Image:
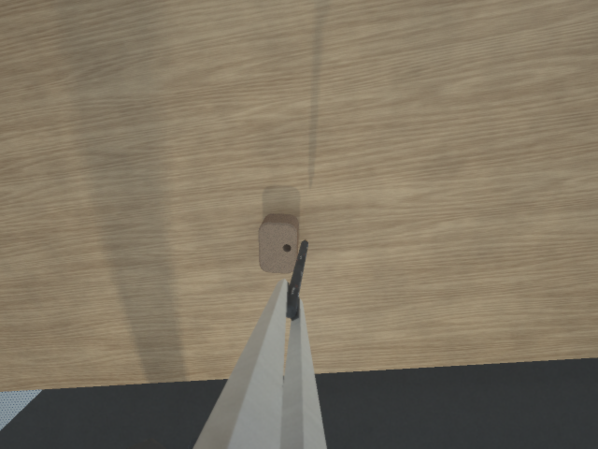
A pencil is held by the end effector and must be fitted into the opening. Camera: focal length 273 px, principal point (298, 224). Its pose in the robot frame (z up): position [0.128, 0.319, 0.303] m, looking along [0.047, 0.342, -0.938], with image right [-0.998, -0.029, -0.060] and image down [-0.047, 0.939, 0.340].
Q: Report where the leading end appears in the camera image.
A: (306, 238)
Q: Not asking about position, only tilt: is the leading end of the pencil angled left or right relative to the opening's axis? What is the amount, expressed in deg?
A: right, 2.8°
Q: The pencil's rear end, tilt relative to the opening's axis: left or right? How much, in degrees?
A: left, 2.8°
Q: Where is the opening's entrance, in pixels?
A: (286, 248)
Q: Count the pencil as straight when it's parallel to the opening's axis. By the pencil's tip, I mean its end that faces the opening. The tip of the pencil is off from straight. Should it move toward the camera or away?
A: toward
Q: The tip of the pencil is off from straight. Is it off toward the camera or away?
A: away
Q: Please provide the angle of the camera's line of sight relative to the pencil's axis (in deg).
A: 17.4°
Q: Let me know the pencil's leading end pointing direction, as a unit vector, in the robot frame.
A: [-0.04, 0.10, -0.99]
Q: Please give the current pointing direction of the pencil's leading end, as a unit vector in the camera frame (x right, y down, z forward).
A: [0.09, -0.24, 0.97]
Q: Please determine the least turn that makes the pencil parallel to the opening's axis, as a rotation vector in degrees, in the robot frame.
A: [-6, -2, 0]
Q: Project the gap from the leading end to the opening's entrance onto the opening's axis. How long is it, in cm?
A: Unclear from this far: roughly 0.00 to 2.80 cm. A closer look would settle it.
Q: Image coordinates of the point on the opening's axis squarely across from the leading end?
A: (286, 250)
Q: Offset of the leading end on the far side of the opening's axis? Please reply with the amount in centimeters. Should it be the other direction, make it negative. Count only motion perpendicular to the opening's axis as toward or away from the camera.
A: -1.77
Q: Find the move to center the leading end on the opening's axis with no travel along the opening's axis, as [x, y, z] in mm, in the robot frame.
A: [20.6, 15.2, 0.0]
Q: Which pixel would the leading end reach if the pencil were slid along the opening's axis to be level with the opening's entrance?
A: (306, 236)
